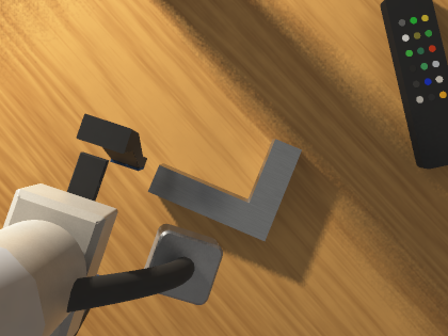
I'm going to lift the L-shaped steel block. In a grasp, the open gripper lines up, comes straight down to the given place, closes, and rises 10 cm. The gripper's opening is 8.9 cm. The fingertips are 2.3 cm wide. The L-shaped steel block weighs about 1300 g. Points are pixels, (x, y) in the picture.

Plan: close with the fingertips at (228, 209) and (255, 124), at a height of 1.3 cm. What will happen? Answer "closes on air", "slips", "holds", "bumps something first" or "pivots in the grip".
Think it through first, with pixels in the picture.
Way in: a finger hits the L-shaped steel block at (238, 216).
Answer: bumps something first
